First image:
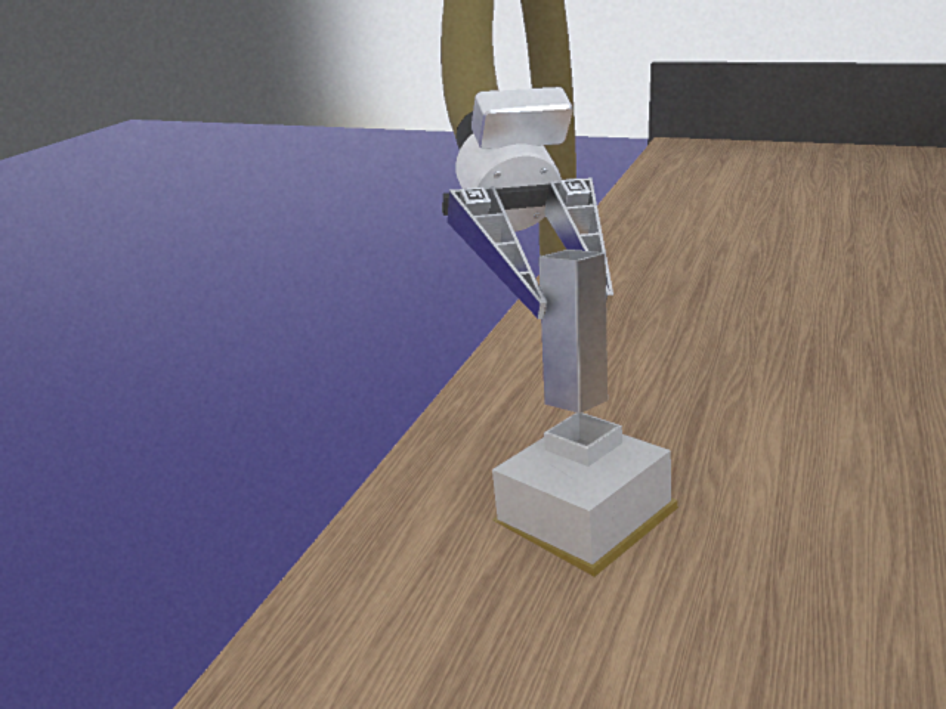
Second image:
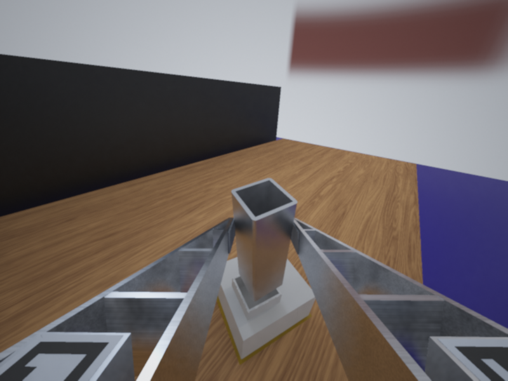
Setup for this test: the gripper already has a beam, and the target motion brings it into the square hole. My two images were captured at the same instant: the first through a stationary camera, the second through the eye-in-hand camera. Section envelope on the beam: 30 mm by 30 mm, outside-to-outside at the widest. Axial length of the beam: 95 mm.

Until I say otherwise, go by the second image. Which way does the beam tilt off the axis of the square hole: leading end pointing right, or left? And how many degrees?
Right, 3°

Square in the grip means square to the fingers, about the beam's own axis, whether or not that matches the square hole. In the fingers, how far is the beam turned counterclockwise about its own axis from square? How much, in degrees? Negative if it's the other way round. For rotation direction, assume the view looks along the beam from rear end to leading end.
+30

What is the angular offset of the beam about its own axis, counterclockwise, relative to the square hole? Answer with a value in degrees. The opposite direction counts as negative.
+1

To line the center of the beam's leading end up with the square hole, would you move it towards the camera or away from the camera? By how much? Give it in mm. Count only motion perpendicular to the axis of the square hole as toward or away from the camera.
Away, 3 mm

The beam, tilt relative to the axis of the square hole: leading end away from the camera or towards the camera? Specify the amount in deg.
Away, 7°

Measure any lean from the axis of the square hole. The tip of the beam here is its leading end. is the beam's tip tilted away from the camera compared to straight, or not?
yes

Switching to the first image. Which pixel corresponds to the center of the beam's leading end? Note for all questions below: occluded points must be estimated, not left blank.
[576, 402]

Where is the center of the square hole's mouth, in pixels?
[582, 428]

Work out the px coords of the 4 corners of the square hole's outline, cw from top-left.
[547, 432], [578, 412], [617, 425], [586, 446]

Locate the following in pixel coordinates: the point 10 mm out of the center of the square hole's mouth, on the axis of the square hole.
[581, 415]

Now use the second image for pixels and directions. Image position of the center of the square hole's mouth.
[256, 285]

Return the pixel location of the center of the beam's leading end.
[260, 277]

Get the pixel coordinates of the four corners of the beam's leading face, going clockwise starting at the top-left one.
[237, 271], [265, 257], [283, 283], [253, 302]

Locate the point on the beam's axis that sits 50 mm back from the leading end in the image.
[261, 242]

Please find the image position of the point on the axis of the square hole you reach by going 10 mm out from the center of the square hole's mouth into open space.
[257, 279]

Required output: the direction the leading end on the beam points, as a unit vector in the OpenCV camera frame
[0.00, 0.81, 0.59]

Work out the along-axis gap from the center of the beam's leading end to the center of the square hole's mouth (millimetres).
18 mm

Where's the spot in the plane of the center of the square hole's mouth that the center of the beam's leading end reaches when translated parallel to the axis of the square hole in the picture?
[258, 289]

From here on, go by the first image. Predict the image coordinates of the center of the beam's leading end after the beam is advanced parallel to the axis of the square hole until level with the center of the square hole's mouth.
[577, 427]
